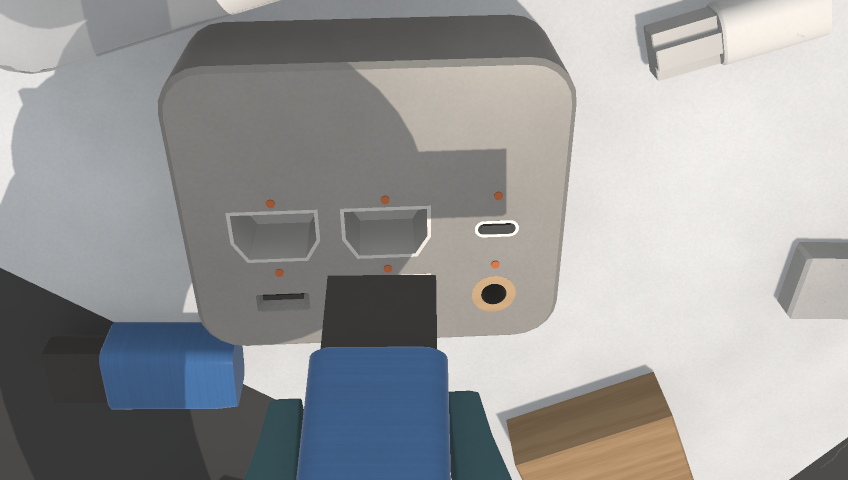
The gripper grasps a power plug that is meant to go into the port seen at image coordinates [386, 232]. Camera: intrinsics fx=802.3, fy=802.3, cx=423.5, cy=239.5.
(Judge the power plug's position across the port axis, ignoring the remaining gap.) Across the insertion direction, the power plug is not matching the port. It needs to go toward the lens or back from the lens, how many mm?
Back from the lens, 15 mm.
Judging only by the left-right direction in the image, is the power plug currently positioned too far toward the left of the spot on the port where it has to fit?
Yes
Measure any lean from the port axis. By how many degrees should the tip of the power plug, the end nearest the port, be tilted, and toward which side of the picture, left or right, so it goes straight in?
3° to the left
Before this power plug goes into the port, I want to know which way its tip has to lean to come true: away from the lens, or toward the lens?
Away from the lens
